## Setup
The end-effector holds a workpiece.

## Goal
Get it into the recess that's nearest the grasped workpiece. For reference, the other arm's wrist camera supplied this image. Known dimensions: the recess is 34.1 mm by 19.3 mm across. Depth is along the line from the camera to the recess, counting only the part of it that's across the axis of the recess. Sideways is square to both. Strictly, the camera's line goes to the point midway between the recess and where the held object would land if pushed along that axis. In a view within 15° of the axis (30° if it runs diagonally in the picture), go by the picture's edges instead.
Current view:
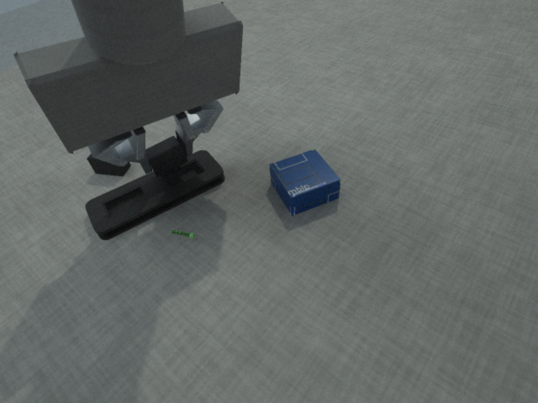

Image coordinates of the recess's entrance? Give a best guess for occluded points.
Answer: [182, 173]
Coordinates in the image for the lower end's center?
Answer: [169, 165]
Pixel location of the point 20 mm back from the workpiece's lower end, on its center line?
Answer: [162, 148]
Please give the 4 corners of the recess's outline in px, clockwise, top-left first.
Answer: [162, 175], [194, 160], [203, 170], [170, 186]
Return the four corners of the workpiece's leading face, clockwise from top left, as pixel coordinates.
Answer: [152, 168], [180, 153], [187, 161], [158, 176]
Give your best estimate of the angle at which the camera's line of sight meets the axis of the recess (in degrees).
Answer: 50°
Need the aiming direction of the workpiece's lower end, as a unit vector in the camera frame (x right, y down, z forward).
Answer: [0.14, 0.66, 0.74]
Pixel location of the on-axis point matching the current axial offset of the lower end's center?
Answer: [180, 166]
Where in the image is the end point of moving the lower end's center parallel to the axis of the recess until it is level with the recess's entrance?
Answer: [172, 171]
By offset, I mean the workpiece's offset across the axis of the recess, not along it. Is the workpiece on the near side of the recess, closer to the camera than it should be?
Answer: No
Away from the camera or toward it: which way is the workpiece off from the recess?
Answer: away
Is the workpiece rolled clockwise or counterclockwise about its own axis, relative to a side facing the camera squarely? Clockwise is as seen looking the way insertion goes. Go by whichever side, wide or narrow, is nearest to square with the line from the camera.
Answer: counterclockwise
